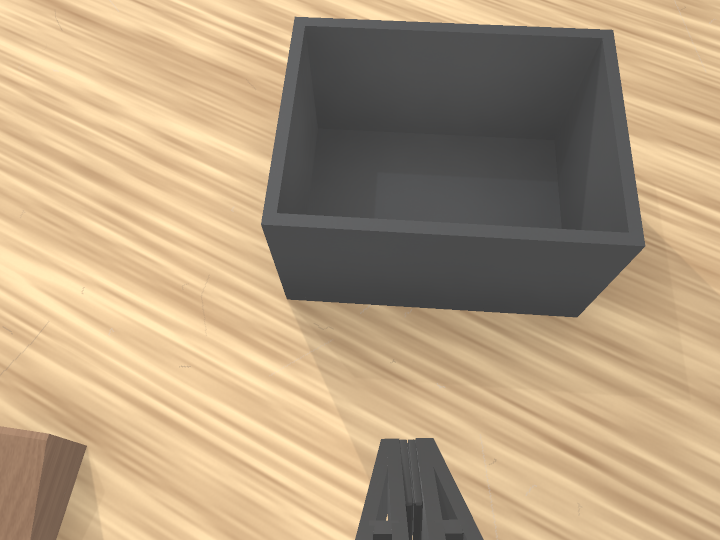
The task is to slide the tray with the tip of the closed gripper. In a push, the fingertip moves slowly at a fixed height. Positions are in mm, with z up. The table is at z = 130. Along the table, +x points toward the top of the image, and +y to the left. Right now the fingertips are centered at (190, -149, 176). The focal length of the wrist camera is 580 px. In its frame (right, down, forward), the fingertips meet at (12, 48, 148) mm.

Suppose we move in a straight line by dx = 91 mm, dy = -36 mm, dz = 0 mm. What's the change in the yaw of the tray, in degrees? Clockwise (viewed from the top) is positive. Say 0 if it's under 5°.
-23

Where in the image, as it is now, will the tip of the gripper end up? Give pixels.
(508, 160)

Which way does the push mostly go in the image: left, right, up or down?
up

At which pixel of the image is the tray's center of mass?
(439, 181)
